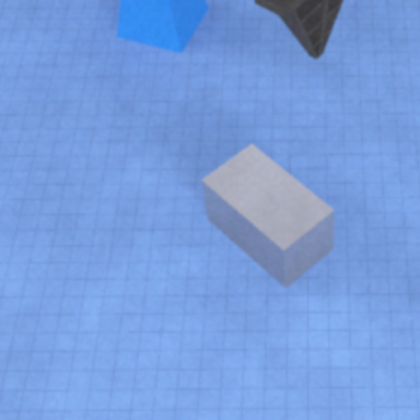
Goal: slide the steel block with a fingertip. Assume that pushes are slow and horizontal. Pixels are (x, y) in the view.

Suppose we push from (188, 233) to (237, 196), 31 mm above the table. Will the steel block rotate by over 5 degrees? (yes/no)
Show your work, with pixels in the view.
In the view, it goes mostly right.
The center of mass is at (268, 215). Projected to the push's height, it's at (268, 208).
The push's line passes above the center of mass.
Pushing right, above the center of mass, turns it clockwise.
Answer: yes
